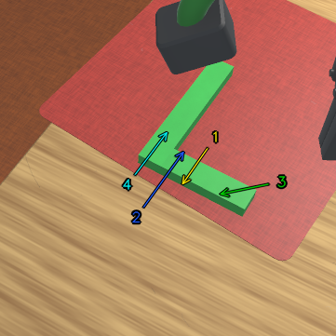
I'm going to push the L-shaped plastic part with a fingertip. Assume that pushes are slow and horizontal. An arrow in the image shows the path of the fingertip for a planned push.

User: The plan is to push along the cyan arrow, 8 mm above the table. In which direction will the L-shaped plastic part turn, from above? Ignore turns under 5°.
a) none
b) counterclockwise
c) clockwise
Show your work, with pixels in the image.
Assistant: The push goes from (134, 174) to (166, 132).
In the image, it goes mostly up.
The center of mass is at (194, 136).
The push's line passes left of the center of mass.
Pushing up, left of the center of mass, turns it clockwise.
Answer: c
